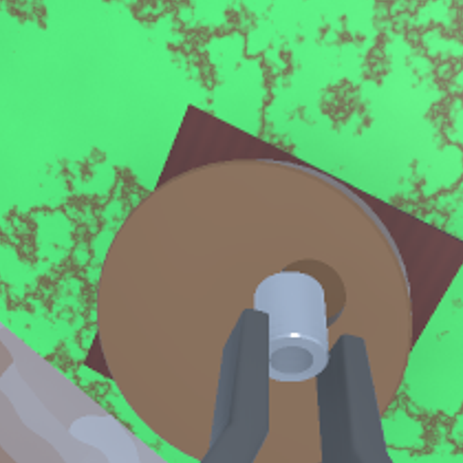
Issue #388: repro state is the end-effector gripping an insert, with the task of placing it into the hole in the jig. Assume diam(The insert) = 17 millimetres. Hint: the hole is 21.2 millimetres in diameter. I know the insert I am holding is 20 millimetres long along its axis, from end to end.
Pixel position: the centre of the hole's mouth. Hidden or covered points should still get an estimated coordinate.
(308, 296)
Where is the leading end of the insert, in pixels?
(289, 297)
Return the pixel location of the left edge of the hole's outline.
(272, 294)
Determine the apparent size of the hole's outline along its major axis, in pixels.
74 px
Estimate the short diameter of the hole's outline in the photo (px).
72 px
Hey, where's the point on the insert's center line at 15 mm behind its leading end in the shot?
(290, 343)
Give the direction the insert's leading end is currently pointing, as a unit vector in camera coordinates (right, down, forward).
[-0.01, -0.74, 0.67]
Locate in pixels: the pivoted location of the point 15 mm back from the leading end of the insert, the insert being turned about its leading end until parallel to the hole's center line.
(278, 311)
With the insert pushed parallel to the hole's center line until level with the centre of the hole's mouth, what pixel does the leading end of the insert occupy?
(304, 278)
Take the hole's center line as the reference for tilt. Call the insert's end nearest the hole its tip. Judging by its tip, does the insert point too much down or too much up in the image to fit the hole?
up
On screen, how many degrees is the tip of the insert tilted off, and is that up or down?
33.3°, up
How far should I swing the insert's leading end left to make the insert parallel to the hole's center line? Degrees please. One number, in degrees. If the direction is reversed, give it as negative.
-9.6
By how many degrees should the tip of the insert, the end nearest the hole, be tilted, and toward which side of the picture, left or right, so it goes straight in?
9.6° to the right
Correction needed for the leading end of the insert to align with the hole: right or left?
Right
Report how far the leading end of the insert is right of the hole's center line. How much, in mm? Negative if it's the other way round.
-1.4
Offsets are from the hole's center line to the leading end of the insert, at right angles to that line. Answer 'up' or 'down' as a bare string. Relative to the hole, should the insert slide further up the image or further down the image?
down
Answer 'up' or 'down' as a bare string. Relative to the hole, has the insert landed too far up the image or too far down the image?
up
